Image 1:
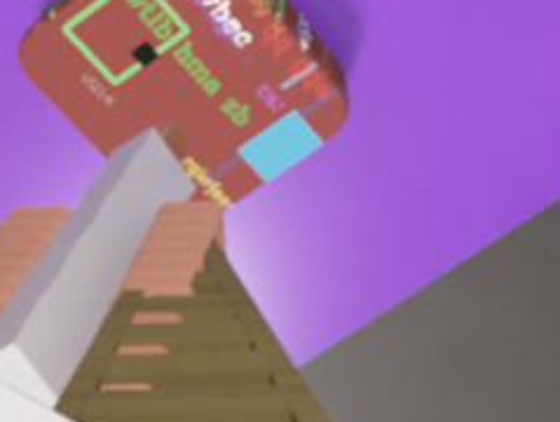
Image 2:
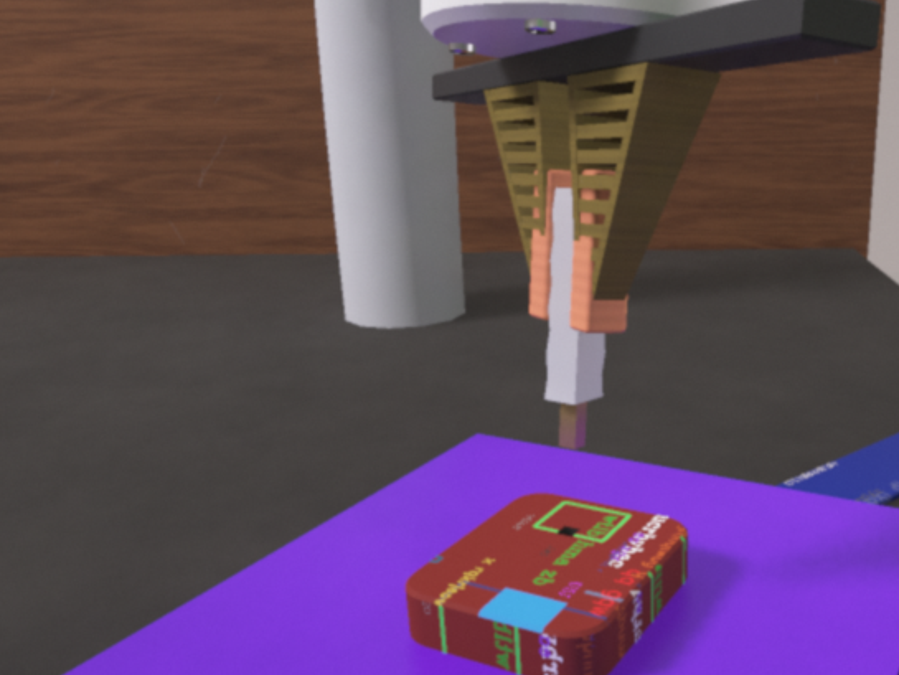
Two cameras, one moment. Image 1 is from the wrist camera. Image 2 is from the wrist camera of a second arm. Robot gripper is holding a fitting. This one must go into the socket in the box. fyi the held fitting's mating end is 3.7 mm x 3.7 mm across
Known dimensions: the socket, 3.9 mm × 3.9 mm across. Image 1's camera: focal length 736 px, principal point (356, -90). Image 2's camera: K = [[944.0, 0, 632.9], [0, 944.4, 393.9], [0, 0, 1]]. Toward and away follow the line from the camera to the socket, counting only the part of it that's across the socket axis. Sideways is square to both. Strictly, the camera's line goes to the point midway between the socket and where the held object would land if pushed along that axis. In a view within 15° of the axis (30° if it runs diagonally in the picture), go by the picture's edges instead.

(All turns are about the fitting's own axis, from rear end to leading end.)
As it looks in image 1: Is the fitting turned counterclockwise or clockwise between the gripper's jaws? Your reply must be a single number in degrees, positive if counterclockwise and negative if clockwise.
+30.3
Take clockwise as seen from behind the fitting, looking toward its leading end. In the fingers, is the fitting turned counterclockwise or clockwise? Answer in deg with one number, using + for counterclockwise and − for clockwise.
+30.3
